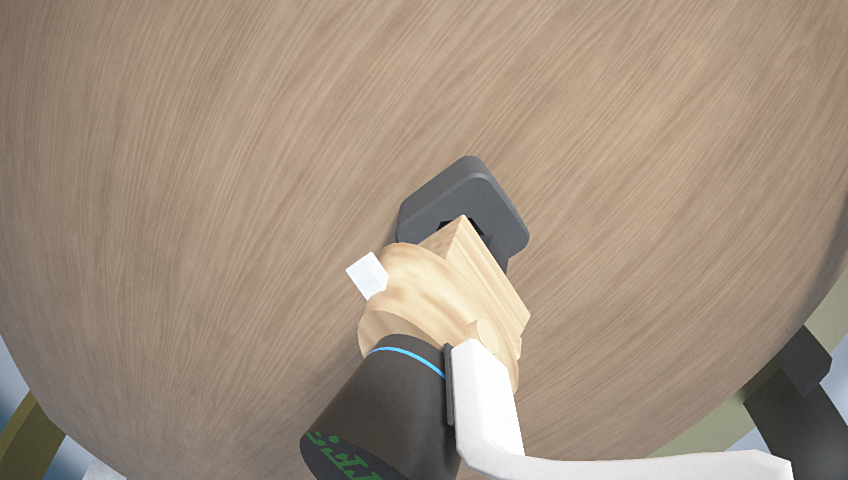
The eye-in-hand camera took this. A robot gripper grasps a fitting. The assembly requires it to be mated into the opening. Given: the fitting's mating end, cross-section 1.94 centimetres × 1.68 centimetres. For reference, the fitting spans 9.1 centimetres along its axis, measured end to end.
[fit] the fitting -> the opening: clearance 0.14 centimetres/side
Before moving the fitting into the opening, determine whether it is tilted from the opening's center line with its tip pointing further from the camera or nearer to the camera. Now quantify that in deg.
17° further
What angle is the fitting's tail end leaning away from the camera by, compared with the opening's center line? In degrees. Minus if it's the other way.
-17
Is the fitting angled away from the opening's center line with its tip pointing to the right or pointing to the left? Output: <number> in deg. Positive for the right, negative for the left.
13
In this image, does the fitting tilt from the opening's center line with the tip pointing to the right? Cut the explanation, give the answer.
yes
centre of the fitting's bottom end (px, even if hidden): (481, 258)
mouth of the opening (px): (458, 242)
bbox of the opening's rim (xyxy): [430, 218, 486, 265]
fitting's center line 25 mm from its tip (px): (469, 286)
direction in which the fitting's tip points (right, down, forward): [0.29, -0.26, 0.92]
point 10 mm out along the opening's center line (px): (461, 256)
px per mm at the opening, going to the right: 2.6
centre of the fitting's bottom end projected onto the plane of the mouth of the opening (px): (476, 240)
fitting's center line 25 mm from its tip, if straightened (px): (492, 304)
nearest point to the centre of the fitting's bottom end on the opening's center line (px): (461, 261)
